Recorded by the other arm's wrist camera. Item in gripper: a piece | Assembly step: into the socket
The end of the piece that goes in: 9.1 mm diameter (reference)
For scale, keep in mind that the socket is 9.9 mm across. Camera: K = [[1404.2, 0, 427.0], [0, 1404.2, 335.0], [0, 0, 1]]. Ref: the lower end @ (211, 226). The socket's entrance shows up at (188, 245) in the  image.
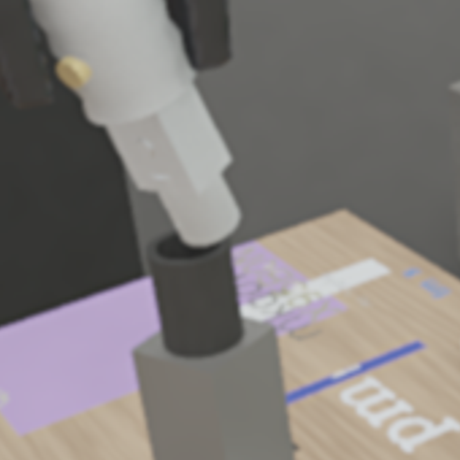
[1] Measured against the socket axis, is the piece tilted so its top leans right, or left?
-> left
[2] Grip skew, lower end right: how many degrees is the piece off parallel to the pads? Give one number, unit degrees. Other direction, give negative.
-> 17
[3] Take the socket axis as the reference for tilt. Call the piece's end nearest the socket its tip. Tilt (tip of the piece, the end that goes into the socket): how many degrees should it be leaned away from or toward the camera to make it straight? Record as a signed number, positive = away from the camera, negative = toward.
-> -8°
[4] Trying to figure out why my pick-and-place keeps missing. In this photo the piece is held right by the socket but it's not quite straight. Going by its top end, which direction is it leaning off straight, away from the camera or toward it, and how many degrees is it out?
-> Toward the camera, 8°
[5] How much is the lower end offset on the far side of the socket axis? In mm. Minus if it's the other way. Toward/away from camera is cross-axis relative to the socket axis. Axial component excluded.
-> -4
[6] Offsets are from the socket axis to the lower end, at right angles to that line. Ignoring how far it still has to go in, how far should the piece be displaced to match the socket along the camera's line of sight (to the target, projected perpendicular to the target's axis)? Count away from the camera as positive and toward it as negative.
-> +4 mm
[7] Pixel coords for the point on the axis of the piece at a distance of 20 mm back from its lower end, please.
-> (154, 115)
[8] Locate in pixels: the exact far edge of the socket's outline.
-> (186, 231)
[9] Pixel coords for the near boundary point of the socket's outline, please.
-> (190, 259)
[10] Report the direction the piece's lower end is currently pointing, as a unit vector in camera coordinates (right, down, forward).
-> [0.30, 0.71, 0.63]
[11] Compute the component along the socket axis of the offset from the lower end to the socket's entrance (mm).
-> 4 mm
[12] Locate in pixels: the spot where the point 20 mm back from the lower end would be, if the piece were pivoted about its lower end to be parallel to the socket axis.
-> (190, 97)
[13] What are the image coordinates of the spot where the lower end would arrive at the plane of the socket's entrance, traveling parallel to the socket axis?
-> (215, 253)
